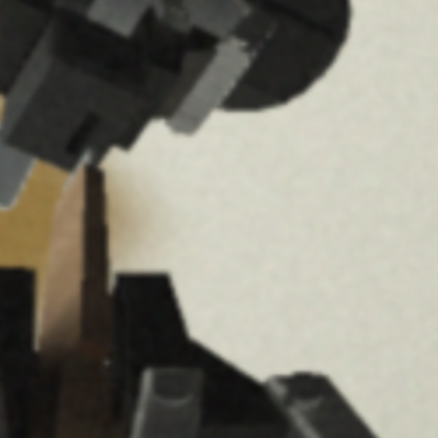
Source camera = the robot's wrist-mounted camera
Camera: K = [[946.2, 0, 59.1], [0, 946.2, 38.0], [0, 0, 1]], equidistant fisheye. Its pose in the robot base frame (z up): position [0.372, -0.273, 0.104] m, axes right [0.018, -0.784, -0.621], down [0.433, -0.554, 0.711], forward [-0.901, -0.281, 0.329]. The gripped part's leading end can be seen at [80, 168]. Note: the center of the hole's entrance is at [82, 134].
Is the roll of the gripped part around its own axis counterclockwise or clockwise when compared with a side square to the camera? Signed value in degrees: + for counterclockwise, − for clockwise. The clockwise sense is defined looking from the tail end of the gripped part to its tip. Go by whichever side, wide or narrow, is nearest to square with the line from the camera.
-26
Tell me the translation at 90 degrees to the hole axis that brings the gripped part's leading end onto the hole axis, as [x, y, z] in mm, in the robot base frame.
[-0.5, -3.4, 4.3]
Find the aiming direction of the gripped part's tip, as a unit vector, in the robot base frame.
[-1.00, 0.00, -0.10]
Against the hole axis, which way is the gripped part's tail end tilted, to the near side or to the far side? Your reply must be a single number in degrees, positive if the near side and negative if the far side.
0
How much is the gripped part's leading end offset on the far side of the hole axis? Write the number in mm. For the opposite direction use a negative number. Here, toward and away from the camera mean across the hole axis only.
-5.5
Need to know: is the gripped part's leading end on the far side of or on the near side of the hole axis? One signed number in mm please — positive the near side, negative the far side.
5.5
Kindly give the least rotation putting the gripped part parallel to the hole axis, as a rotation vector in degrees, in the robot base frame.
[0, -1, 0]
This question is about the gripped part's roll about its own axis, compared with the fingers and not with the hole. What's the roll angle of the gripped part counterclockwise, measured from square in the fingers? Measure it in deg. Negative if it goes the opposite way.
-26
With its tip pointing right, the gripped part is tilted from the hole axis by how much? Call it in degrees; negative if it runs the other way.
0
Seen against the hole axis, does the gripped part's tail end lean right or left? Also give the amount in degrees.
0°
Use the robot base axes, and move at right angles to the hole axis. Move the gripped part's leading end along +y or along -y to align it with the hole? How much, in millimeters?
-y, 3.4 mm
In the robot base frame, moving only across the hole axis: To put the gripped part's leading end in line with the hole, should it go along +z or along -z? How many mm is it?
+z, 4.3 mm
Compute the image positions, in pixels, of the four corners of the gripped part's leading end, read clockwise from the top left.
[88, 148], [96, 152], [71, 188], [64, 185]
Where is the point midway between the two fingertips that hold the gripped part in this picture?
[73, 323]
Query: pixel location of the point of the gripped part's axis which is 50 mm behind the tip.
[70, 407]
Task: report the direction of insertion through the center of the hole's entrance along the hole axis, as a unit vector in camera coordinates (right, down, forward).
[0.05, -0.51, 0.86]
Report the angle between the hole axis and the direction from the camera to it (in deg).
36°
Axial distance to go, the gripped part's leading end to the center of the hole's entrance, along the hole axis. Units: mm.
17.4 mm
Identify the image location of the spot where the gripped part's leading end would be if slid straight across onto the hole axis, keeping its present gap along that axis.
[79, 194]
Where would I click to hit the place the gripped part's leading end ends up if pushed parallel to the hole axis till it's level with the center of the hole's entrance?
[83, 109]
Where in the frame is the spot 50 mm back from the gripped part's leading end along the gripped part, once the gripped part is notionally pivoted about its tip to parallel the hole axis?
[67, 409]
